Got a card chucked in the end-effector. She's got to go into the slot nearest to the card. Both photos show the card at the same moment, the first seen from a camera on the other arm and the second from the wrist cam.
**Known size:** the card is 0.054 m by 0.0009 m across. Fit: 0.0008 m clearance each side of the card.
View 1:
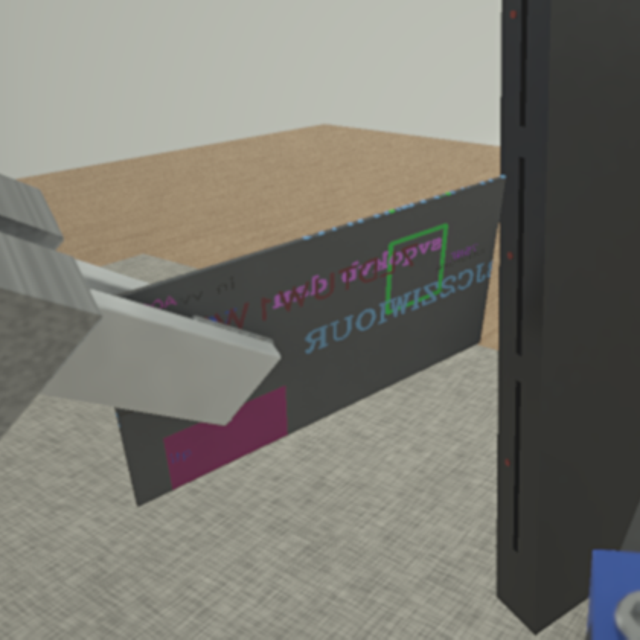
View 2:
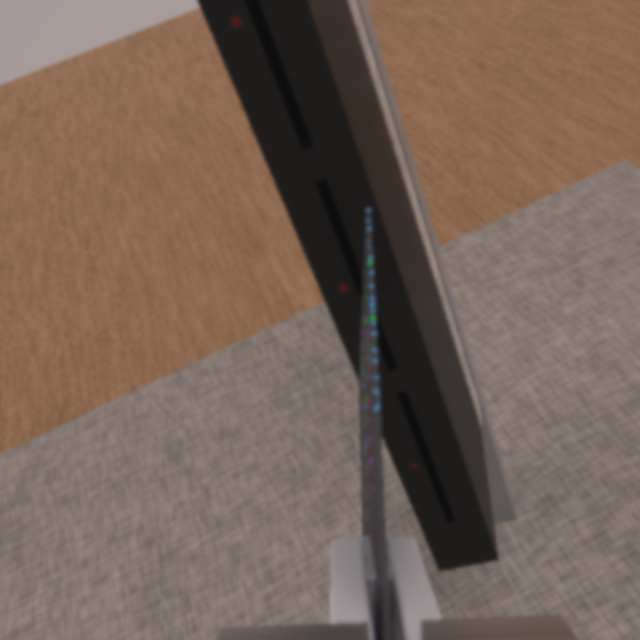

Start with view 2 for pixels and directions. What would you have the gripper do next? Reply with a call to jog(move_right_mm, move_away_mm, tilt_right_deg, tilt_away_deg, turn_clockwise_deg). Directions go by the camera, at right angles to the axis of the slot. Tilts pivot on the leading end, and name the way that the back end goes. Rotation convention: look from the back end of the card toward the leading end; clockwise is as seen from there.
jog(-1.0, 1.7, -3, -6, -19)
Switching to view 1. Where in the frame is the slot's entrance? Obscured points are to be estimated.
(520, 259)
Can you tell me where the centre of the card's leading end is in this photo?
(491, 265)
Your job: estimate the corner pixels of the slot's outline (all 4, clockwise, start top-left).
(518, 156), (525, 158), (521, 356), (515, 353)
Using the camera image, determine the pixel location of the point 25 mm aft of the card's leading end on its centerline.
(406, 299)
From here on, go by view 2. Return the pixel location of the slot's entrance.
(360, 283)
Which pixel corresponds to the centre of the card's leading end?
(364, 306)
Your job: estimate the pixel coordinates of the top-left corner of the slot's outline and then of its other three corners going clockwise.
(315, 182), (326, 179), (397, 368), (388, 370)
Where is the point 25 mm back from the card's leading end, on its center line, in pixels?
(367, 396)
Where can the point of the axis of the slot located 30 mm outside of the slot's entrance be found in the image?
(356, 373)
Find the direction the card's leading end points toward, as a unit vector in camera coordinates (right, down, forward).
[-0.07, -0.67, 0.74]
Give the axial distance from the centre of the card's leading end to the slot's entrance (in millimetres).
10.7
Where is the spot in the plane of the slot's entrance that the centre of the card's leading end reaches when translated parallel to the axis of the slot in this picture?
(364, 277)
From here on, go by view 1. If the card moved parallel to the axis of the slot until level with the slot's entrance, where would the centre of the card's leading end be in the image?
(524, 256)
